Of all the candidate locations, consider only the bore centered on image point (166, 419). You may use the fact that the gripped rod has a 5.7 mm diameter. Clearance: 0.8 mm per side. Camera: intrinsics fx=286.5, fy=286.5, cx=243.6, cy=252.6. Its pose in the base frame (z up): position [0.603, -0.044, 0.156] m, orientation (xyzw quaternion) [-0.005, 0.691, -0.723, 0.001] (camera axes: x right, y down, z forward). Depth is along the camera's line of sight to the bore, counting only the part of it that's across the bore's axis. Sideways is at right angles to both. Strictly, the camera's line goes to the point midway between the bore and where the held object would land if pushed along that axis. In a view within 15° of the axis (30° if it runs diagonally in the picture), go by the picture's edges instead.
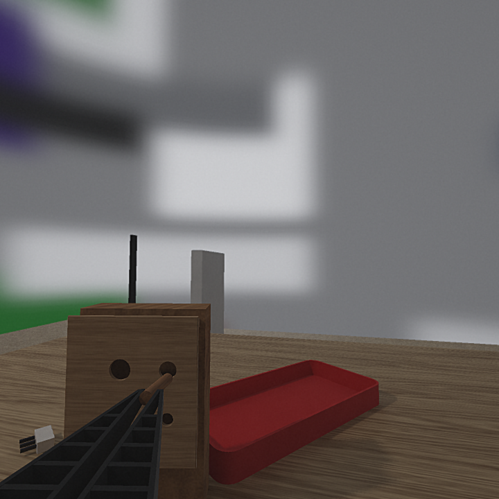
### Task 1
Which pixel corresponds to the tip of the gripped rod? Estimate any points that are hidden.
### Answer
[167, 378]
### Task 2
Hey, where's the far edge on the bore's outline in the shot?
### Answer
[163, 425]
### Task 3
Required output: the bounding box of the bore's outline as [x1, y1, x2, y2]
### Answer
[160, 413, 173, 426]
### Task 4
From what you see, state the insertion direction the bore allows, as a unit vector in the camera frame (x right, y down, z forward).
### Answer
[0.01, 0.05, 1.00]
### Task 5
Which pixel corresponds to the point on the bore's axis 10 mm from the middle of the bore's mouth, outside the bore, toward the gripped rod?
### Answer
[161, 429]
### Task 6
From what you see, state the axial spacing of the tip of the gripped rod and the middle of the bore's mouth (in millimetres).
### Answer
10.9 mm
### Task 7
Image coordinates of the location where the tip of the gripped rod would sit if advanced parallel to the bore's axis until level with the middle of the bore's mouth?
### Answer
[172, 371]
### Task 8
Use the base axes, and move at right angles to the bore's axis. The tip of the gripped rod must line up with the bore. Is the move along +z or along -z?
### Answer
-z
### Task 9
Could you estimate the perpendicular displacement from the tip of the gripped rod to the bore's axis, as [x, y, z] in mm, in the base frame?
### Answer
[2.8, 0.0, -27.5]
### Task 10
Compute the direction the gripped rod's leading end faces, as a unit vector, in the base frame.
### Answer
[0.01, -0.99, -0.15]
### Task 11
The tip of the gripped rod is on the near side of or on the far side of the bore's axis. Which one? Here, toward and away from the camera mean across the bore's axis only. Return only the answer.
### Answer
near side
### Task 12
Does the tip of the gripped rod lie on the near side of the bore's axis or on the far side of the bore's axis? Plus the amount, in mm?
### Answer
near side, 25.2 mm
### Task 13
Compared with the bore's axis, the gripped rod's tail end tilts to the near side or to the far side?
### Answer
near side
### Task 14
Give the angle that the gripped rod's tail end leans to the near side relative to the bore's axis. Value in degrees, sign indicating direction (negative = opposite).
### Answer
8
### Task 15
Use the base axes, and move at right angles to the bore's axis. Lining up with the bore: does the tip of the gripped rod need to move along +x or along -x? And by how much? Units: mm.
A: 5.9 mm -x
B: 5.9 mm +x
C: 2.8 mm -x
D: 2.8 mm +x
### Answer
D
